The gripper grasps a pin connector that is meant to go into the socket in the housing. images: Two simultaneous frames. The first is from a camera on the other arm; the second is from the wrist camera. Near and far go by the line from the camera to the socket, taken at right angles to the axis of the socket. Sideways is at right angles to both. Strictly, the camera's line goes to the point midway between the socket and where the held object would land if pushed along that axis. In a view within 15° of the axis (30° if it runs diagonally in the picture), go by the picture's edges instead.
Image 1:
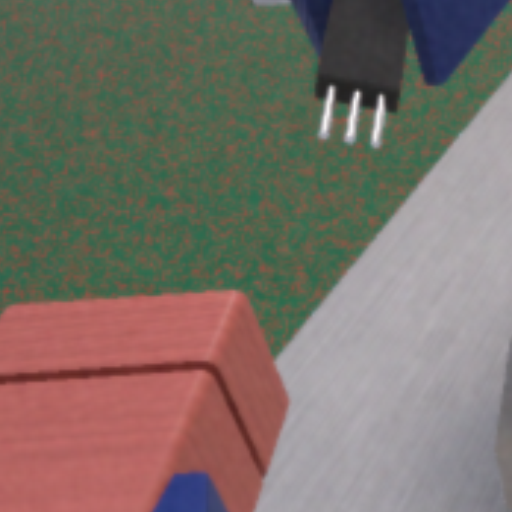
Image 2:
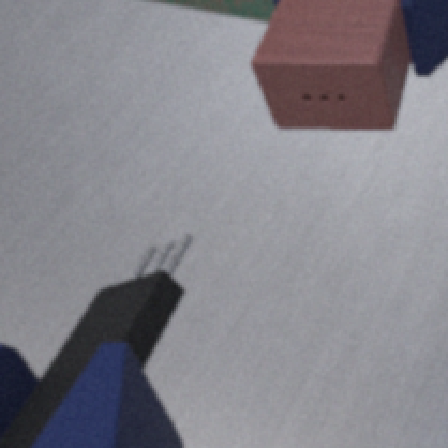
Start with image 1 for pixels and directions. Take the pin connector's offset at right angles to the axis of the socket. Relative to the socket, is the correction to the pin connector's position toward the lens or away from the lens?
Away from the lens

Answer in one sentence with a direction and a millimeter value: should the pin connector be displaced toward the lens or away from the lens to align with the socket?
It should be displaced 8 mm away from the lens.

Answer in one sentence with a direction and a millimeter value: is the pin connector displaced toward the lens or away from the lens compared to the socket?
It is displaced 8 mm toward the lens.

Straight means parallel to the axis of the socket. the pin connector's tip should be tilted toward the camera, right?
yes

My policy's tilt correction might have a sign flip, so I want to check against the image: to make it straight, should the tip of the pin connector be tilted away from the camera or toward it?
The tip should be tilted toward the camera.

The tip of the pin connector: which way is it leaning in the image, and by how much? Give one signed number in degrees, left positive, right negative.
-7°

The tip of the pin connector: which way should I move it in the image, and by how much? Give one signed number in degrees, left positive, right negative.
7°

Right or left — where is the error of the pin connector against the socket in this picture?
Right

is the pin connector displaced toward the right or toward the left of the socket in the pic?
toward the right
